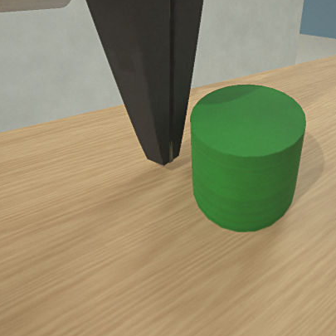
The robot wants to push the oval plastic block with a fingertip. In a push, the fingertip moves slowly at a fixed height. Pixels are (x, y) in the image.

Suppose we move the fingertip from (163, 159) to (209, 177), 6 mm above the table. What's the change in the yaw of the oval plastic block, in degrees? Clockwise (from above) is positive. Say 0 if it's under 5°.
-15
